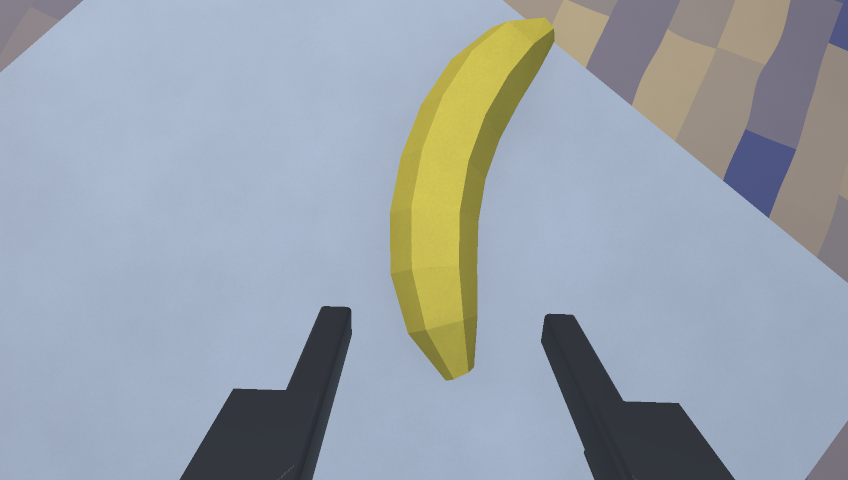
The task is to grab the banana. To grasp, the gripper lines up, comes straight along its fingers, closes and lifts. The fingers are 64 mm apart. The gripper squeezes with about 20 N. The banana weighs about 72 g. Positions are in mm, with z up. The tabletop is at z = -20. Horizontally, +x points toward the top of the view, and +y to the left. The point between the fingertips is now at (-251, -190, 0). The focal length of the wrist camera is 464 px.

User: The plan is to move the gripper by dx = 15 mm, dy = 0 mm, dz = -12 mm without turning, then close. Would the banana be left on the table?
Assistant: No

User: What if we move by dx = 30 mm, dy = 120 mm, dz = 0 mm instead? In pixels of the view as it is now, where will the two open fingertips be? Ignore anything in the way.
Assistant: (5, 232) and (192, 238)

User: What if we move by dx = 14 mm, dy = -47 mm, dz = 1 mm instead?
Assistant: (489, 278) and (677, 285)

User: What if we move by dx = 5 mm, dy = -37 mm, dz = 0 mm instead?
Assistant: (460, 304) and (648, 311)
